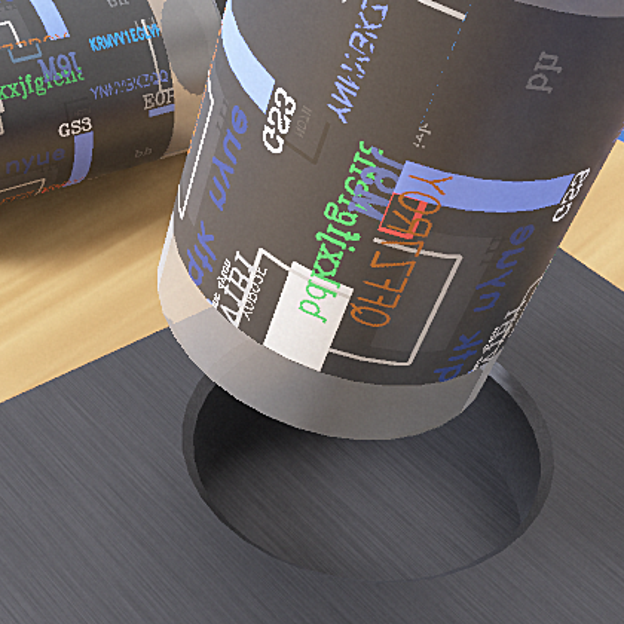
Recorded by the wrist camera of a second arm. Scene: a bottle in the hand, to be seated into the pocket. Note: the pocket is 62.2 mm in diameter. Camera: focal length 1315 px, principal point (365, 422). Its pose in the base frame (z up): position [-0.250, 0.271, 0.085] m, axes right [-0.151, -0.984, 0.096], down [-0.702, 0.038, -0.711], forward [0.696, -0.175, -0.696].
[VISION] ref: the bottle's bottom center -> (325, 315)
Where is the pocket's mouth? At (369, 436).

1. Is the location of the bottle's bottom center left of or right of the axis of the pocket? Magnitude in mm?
Left, 9.9 mm
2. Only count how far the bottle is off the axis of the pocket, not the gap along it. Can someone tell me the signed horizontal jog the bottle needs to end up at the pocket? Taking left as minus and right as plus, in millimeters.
+9.9 mm
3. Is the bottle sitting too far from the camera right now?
Yes
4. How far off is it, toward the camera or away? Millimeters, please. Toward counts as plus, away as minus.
-2.2 mm
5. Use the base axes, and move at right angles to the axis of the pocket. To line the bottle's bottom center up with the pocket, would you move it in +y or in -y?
-y
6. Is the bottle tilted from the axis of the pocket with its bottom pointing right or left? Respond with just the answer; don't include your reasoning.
Left
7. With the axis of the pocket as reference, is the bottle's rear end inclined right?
Yes
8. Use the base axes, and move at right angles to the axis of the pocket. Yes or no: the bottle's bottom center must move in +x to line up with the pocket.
No
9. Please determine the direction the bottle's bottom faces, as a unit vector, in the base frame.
[0.08, 0.20, -0.98]
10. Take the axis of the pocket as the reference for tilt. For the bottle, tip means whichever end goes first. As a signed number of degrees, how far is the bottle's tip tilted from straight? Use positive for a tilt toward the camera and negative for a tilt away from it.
-2°
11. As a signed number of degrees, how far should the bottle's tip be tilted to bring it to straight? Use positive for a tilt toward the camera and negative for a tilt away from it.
+2°
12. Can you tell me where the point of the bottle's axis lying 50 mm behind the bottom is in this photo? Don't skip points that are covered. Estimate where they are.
(425, 62)
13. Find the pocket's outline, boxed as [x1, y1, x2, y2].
[193, 322, 542, 573]
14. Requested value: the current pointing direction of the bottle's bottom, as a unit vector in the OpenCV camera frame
[-0.30, 0.64, 0.70]
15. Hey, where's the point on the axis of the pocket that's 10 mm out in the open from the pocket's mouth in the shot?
(375, 395)
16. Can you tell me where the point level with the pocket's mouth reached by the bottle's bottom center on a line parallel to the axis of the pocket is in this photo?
(315, 420)
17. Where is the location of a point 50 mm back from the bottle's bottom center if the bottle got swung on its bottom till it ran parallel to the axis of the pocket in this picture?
(352, 39)
